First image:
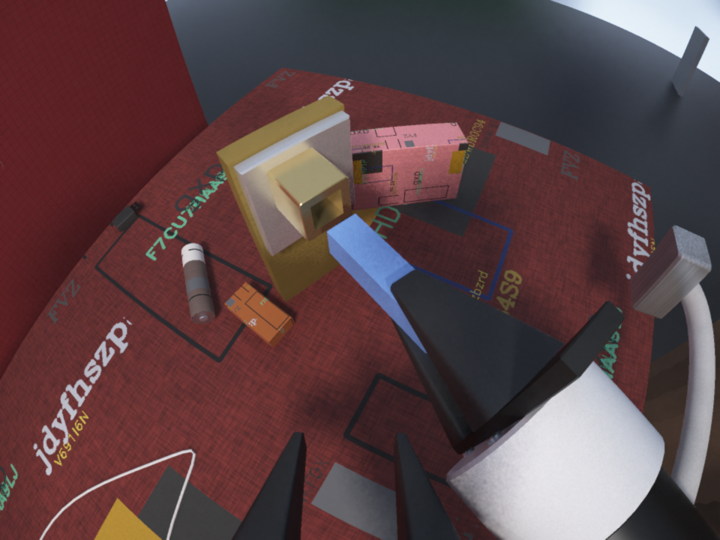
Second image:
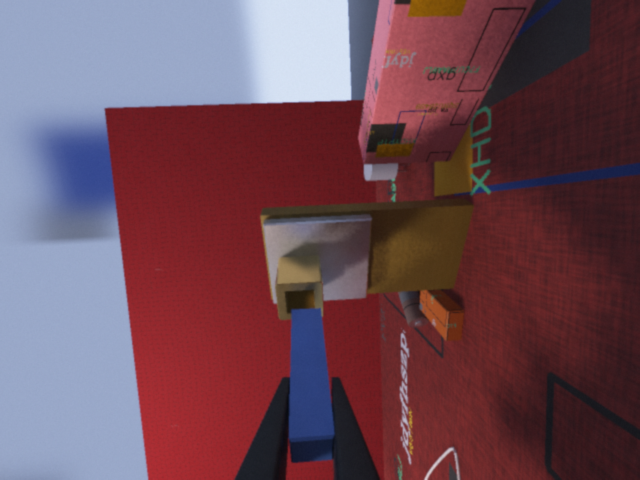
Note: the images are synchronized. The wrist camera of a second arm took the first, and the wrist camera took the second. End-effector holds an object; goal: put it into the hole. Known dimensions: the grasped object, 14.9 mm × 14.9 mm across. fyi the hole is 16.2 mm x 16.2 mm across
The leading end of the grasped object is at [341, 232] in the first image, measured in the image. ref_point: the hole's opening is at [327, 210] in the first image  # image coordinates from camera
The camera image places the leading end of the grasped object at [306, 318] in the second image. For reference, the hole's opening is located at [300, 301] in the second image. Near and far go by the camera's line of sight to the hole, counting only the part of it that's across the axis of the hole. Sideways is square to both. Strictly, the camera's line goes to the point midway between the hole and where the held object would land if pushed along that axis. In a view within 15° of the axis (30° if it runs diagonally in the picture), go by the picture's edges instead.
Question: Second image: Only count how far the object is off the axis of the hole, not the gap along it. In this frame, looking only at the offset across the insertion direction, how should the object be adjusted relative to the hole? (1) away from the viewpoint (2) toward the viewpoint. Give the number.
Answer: 2
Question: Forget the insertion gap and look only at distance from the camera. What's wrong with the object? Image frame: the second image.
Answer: Too far from the camera.
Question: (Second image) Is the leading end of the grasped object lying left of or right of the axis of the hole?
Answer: Right
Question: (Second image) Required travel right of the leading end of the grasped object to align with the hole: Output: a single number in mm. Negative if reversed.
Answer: -3
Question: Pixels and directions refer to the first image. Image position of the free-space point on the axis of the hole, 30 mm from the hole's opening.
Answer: [371, 252]
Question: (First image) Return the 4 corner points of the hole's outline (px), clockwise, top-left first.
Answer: [310, 207], [340, 188], [343, 213], [315, 231]
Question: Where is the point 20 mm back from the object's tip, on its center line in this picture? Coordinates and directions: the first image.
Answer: [371, 262]
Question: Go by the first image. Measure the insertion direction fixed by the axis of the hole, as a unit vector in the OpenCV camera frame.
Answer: [-0.63, -0.65, 0.42]
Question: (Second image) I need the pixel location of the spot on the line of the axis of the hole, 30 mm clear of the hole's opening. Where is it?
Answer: [300, 344]
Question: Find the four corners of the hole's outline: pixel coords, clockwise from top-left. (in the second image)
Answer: [284, 291], [314, 289], [315, 311], [286, 313]
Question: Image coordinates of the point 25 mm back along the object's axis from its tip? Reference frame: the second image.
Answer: [308, 358]
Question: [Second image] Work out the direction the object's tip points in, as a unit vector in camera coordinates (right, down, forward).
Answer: [-0.07, -0.47, 0.88]
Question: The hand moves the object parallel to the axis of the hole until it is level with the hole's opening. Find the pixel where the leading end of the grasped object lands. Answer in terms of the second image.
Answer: [306, 303]
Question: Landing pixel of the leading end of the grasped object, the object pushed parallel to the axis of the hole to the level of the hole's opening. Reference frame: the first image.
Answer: [325, 217]
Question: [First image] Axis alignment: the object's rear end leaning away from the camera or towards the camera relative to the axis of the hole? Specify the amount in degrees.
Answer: 0°
